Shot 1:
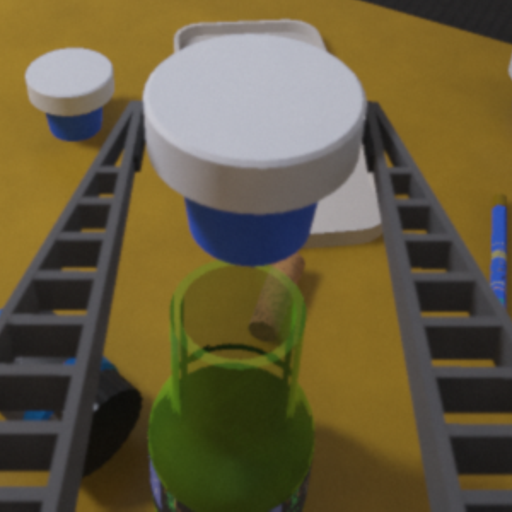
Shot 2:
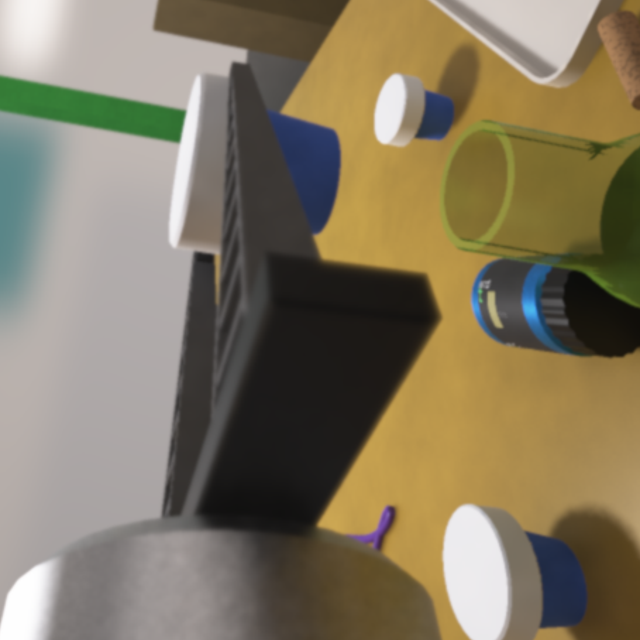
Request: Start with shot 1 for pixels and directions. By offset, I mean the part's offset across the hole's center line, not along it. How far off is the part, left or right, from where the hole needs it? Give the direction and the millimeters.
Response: 2 mm right
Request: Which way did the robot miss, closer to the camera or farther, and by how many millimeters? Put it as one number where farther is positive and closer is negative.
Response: -13 mm
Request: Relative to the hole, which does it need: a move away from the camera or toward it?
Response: away
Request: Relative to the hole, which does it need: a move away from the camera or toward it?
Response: away
